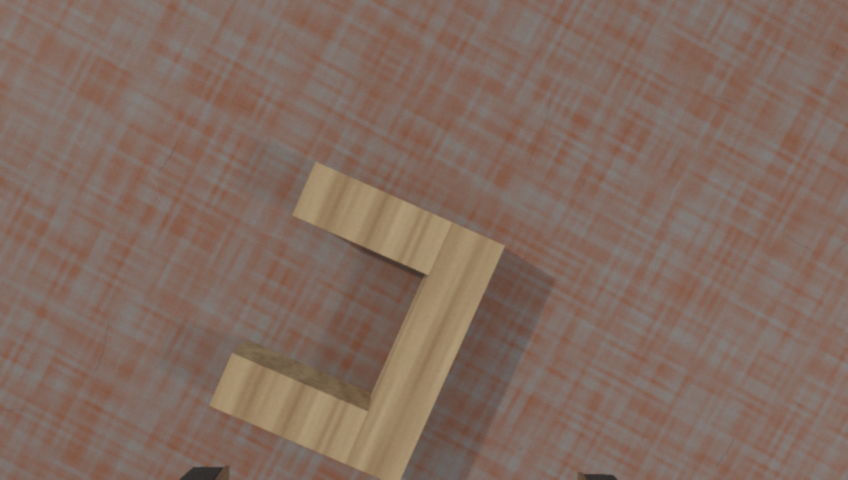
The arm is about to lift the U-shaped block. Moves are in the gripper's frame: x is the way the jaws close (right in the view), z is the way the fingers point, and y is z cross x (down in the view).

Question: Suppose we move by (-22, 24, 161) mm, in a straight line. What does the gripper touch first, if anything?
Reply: The U-shaped block
